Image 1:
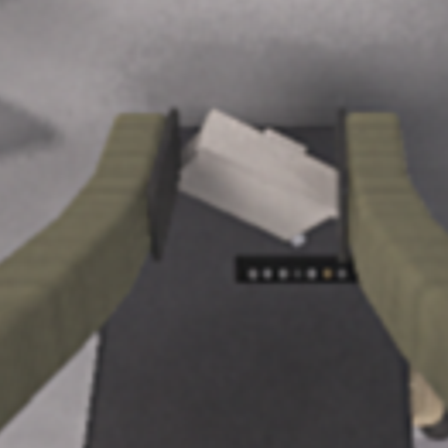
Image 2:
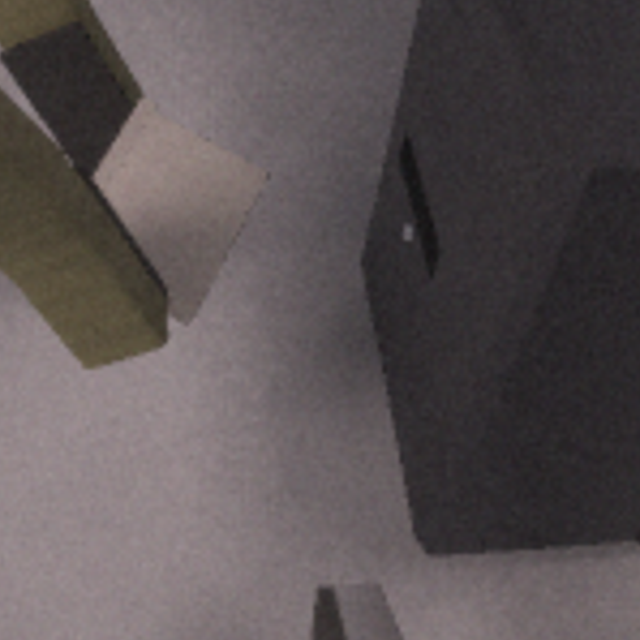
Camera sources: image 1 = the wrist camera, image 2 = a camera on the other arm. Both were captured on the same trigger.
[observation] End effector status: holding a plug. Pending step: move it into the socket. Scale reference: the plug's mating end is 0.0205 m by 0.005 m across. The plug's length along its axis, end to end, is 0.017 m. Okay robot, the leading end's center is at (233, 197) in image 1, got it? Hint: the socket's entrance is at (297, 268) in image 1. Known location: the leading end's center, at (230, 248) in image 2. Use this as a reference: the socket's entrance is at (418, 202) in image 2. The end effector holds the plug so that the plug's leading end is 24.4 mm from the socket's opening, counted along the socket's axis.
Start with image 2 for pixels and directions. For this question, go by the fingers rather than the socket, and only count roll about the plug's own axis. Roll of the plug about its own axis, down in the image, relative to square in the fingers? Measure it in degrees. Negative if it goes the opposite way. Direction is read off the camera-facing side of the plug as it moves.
18.3
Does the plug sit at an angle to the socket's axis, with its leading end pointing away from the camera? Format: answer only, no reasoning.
No
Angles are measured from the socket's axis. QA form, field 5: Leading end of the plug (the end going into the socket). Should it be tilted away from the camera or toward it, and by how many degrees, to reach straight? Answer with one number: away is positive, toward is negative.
7.0°
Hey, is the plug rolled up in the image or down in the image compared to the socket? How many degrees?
Down, 14.7 degrees
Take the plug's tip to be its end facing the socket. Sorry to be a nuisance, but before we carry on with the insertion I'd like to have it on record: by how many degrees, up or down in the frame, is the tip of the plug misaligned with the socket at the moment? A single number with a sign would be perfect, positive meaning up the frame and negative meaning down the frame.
-28.8°
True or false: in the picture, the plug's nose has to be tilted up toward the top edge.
True
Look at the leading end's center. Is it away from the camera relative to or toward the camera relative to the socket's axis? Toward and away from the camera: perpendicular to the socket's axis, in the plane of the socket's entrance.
Toward
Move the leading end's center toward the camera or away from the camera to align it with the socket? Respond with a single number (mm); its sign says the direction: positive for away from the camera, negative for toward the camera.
7.5
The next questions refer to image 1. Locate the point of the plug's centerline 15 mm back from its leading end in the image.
(273, 168)
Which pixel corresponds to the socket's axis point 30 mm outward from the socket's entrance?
(294, 165)
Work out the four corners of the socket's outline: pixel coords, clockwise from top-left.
(235, 253), (360, 253), (360, 283), (233, 283)
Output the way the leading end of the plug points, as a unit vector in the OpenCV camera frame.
[-0.42, 0.32, 0.85]
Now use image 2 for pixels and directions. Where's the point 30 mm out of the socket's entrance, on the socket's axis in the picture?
(176, 203)
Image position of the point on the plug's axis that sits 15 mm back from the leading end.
(115, 187)
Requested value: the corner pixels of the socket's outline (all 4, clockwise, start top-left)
(406, 127), (440, 250), (431, 282), (398, 159)
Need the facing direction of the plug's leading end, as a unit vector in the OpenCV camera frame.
[0.88, 0.47, -0.06]
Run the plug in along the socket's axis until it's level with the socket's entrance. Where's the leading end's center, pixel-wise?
(436, 246)
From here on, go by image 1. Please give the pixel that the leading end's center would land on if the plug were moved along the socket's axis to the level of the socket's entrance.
(243, 278)
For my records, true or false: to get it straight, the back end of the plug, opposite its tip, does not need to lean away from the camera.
False
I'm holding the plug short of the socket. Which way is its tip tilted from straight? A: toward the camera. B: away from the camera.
B
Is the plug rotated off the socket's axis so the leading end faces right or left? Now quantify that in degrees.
Left, 23.5 degrees
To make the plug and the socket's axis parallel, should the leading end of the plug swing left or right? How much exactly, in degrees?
Right, 23.5 degrees
